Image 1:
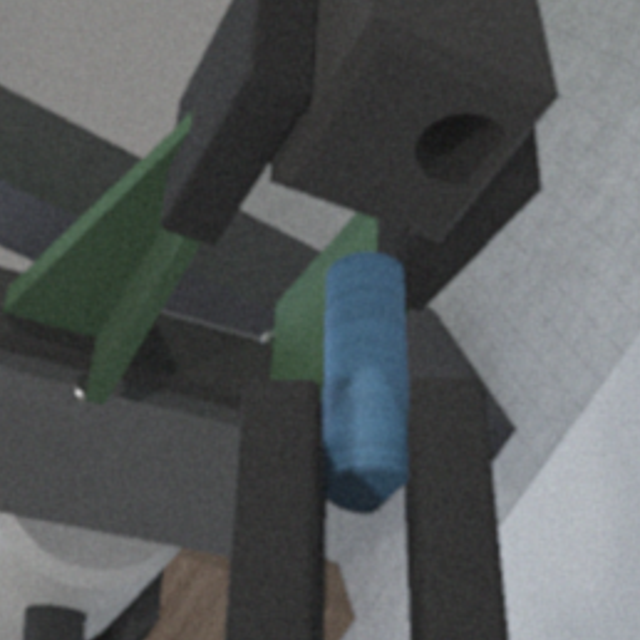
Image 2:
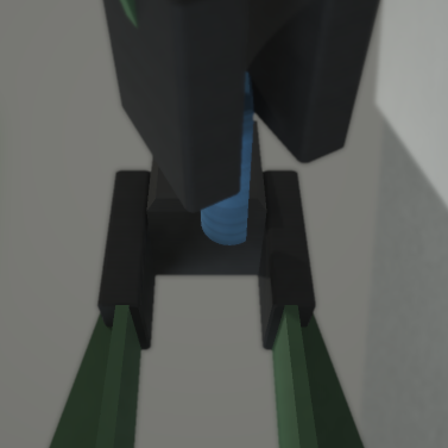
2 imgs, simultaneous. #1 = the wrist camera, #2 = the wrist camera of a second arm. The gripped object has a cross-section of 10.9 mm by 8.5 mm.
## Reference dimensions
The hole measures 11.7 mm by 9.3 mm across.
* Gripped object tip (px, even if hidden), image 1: (366, 277)
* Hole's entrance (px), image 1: (461, 150)
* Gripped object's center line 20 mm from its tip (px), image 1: (368, 398)
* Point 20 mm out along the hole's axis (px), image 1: (477, 272)
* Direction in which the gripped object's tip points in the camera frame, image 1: [-0.04, -0.78, 0.62]
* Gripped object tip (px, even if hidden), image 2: (229, 222)
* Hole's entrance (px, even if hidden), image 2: (230, 147)
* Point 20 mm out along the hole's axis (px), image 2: (234, 78)
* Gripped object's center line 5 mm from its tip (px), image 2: (229, 206)
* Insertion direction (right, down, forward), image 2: [0.00, 0.71, 0.71]
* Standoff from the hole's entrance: 2.7 mm
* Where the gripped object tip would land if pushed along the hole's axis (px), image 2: (228, 230)
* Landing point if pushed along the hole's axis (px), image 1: (366, 262)
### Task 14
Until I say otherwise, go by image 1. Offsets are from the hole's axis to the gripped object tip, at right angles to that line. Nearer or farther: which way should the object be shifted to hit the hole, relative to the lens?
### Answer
Nearer
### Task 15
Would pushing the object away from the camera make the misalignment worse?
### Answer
Yes
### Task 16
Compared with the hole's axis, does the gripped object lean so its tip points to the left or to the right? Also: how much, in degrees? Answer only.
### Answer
Right, 1°
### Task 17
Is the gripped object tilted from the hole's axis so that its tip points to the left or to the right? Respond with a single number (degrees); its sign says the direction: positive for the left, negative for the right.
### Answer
-1
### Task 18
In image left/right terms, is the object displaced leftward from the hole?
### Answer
Yes
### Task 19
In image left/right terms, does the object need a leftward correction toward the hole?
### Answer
No
